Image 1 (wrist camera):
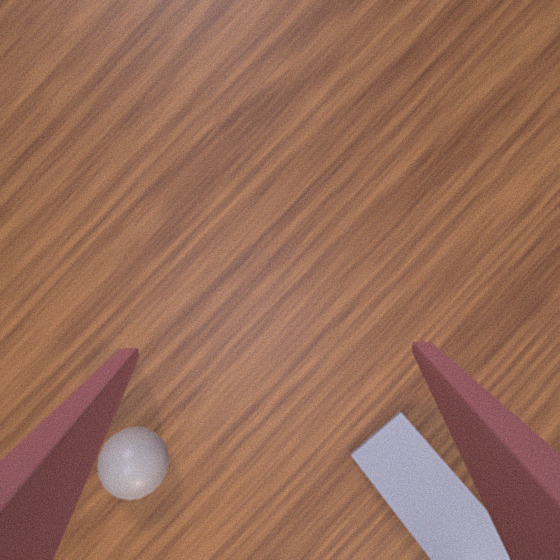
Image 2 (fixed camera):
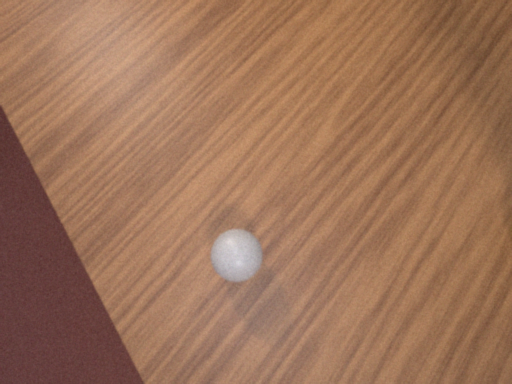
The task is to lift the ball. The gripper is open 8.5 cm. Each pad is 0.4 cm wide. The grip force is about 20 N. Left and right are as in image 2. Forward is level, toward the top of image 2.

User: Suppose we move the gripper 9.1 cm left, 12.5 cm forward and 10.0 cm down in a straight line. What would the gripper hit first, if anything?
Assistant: The wedge
